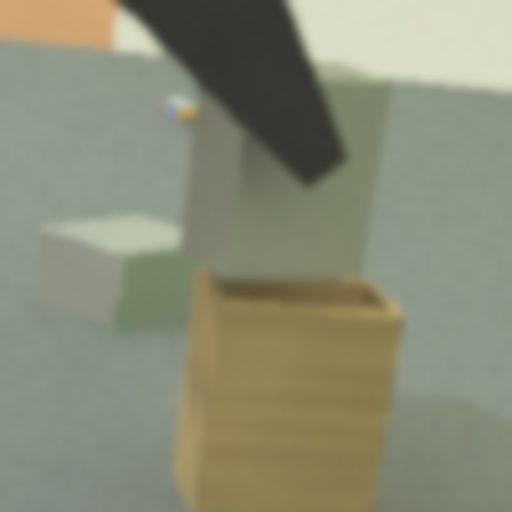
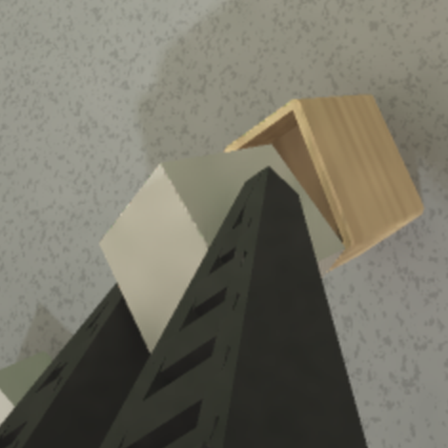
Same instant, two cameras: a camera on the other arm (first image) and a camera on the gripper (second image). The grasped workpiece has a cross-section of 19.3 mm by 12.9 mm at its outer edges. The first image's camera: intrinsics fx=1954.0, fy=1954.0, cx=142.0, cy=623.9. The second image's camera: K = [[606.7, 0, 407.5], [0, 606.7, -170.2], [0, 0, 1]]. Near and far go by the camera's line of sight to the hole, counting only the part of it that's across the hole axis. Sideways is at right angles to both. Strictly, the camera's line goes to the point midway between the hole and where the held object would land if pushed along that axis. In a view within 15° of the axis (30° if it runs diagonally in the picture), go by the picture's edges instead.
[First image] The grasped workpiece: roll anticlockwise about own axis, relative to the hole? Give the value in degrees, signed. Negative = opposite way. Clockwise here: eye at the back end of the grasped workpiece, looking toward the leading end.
+17
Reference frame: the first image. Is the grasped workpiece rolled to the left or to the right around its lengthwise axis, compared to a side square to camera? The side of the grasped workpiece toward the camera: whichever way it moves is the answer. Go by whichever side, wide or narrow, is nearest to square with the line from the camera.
right
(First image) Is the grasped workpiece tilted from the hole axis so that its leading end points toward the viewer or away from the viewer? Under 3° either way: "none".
none
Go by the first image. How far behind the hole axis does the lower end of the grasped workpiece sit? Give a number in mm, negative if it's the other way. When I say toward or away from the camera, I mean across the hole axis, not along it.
-0.8
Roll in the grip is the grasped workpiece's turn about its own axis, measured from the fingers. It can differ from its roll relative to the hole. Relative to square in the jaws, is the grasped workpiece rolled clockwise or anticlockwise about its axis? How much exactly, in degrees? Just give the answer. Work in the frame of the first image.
17° anticlockwise
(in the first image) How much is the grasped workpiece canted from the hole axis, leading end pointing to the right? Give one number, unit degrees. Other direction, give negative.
0
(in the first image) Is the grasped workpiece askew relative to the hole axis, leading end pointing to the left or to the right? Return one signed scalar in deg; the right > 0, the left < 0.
0
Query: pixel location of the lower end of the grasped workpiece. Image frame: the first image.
[269, 266]
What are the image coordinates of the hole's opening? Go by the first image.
[299, 290]
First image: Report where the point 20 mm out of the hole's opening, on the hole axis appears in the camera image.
[322, 129]
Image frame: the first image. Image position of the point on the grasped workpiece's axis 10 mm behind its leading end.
[280, 186]
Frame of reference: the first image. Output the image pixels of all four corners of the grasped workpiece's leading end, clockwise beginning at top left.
[178, 253], [311, 253], [361, 279], [224, 280]
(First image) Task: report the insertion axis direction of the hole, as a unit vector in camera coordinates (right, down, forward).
[-0.11, 0.91, 0.40]
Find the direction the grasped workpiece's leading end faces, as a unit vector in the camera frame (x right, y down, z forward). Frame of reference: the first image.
[-0.11, 0.91, 0.40]
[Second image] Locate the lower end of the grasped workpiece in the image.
[281, 226]
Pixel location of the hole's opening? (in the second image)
[282, 195]
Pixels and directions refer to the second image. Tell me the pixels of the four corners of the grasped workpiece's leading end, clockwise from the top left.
[272, 144], [346, 247], [292, 318], [223, 207]
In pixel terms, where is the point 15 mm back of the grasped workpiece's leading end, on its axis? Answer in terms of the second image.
[215, 250]
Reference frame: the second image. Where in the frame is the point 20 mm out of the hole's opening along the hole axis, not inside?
[195, 221]
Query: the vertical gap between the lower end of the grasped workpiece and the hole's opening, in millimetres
2.7
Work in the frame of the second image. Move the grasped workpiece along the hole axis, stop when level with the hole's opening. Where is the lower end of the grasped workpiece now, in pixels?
[291, 222]
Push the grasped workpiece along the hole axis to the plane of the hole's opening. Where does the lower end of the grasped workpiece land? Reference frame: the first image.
[266, 287]
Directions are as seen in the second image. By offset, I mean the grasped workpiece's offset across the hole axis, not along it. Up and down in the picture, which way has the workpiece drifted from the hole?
Down
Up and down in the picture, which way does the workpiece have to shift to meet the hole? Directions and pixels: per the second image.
Up
